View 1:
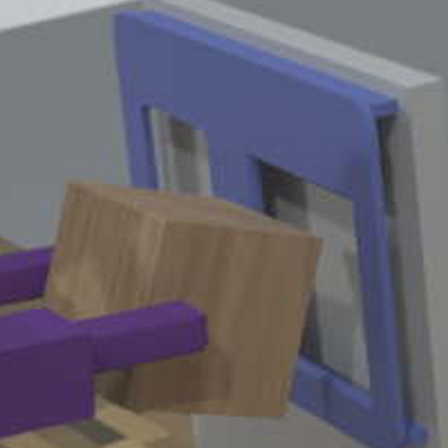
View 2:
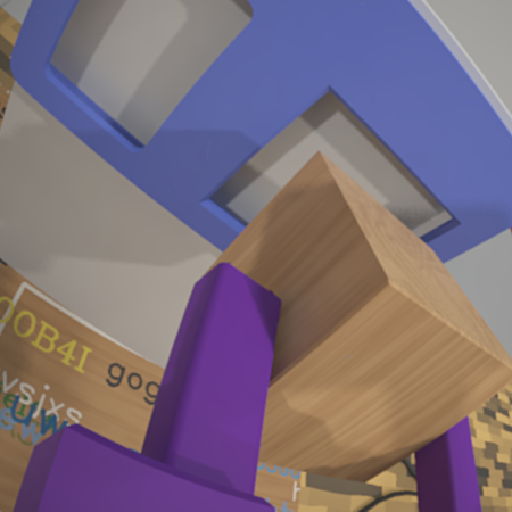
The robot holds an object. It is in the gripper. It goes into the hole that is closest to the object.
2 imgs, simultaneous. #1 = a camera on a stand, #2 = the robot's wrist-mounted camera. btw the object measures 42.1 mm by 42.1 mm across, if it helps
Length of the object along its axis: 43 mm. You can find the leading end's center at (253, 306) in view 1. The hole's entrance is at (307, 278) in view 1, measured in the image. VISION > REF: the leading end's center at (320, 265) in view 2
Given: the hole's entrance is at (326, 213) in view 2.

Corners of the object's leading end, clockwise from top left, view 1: (224, 198), (324, 238), (284, 419), (186, 369)
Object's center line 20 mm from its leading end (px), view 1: (182, 299)
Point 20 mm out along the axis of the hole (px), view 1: (232, 299)
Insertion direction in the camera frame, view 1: [0.84, -0.21, 0.50]
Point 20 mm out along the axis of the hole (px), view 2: (316, 269)
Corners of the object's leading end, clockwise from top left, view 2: (318, 149), (432, 249), (322, 347), (197, 280)
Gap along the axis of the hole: 1.6 cm
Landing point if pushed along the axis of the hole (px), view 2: (327, 222)
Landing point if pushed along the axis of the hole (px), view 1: (313, 288)
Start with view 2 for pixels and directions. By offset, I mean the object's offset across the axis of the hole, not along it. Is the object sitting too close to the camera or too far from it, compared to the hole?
Too far
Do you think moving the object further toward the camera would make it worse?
No
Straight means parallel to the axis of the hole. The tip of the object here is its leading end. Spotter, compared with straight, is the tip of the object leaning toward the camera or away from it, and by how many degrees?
Away from the camera, 13.7°
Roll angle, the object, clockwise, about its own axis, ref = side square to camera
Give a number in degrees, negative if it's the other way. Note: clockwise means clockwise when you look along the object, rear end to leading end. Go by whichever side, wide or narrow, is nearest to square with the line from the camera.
-31.2
